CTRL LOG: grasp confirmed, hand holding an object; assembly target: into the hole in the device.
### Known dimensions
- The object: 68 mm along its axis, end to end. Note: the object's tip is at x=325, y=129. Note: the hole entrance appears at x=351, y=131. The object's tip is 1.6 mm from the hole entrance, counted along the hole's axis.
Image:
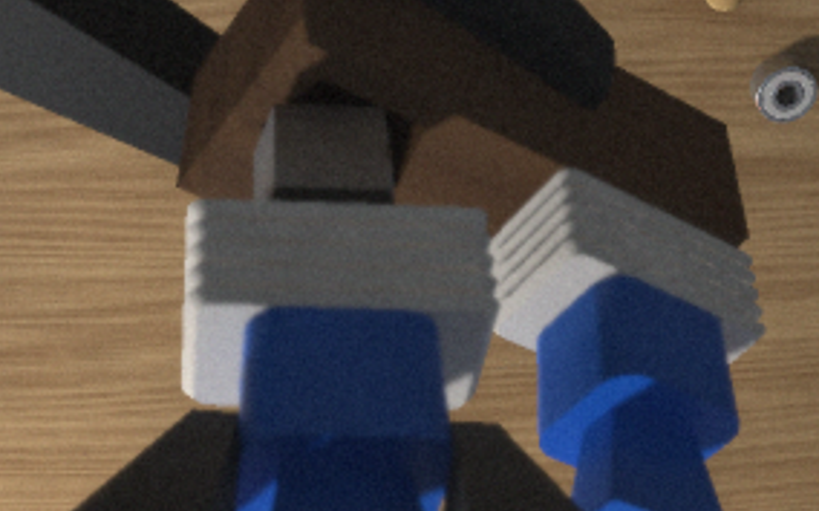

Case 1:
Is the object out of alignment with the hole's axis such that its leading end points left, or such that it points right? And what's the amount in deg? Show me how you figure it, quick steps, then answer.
Leading end at x=325, y=129
50 mm back along its center line: x=342, y=470
If it were straight, that would be at x=303, y=457
The difference has a component of 38.9 px right
At about 9.6 px/mm, that's 38.9 / 9.6 = 4.1 mm
Its back end leans asin(4.1 / 50) = 5° that way, so its leading end points left
=> left, 5 degrees

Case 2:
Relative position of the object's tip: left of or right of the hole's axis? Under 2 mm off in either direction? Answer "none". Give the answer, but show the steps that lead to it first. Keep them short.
Leading end at x=325, y=129, hole at x=351, y=131
Gap along the axis ≈ 1.6 mm
Pushed straight in, it lands at x=326, y=120
Its miss has a component of 26.1 px left
Scale that way ≈ 7.88 px/mm
Offset = 26.1 / 7.88 = 3.3 mm
=> left

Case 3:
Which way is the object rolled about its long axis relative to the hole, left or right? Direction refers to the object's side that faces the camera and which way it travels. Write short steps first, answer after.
Across its leading end, its midline runs from x=259, y=126 to x=390, y=131
Matched to the hole, that would run from x=268, y=107 to x=381, y=150
So it's rolled about 25° left
=> left

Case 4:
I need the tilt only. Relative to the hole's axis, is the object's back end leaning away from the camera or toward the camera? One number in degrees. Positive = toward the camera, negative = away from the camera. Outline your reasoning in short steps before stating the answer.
If it were straight, the object would be seen about 43° from end-on
It's seen about 45° from end-on
Its back end leans 45 - 43 = 2° away from the camera, so its leading end points toward the camera
=> -2

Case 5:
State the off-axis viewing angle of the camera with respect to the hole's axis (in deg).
43 degrees

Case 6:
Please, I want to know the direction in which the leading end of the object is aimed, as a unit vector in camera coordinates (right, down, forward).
[-0.01, -0.73, 0.69]
